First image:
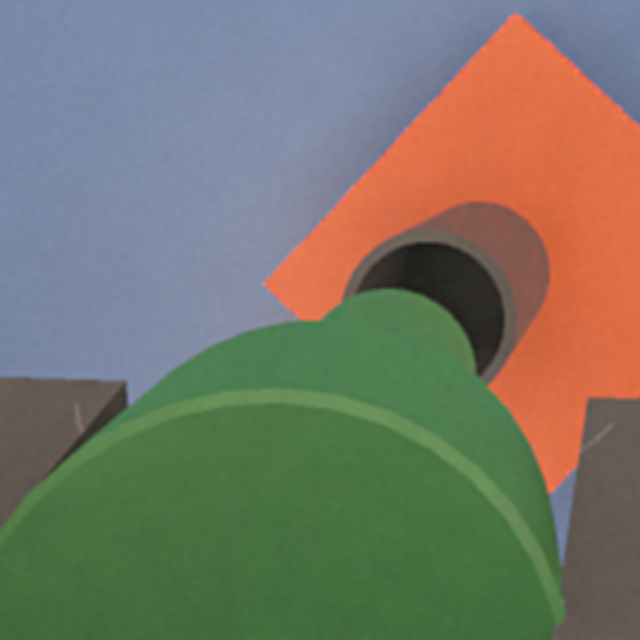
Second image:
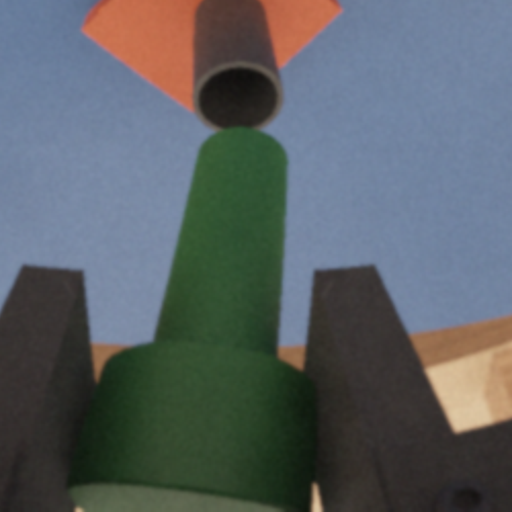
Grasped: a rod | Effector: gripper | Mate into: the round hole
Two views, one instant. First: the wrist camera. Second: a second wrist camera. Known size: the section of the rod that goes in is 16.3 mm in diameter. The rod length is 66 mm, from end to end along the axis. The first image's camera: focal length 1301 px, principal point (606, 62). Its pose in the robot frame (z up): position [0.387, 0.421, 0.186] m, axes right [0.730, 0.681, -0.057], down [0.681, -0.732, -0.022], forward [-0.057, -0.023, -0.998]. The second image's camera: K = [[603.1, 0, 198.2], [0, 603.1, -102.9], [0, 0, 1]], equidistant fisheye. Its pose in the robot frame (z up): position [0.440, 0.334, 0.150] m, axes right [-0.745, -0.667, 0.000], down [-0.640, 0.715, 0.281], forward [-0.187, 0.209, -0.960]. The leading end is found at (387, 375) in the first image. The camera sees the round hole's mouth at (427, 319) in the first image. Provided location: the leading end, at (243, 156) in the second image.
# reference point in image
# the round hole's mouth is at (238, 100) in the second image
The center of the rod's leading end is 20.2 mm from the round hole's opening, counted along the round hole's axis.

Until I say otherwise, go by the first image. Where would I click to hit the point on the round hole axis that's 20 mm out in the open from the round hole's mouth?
(385, 356)
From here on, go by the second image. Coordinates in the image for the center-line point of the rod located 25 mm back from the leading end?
(228, 261)
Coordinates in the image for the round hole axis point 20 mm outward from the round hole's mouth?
(244, 162)
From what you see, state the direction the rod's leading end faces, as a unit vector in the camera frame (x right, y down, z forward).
[0.14, -0.29, 0.95]
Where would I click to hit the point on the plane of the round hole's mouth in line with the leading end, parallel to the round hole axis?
(237, 93)
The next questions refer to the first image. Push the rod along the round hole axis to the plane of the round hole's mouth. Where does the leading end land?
(429, 334)
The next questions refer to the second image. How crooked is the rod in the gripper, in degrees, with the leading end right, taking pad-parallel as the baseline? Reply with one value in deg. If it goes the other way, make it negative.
+8.2
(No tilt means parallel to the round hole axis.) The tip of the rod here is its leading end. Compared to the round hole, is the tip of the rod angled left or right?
Right.
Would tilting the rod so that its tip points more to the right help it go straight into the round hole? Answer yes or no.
no
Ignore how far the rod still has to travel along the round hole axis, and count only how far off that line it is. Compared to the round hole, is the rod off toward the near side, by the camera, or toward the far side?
Toward the near side, 1.6 mm.
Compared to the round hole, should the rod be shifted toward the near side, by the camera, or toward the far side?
Toward the far side, 1.6 mm.
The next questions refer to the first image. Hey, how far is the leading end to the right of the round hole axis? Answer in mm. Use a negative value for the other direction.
+0.2
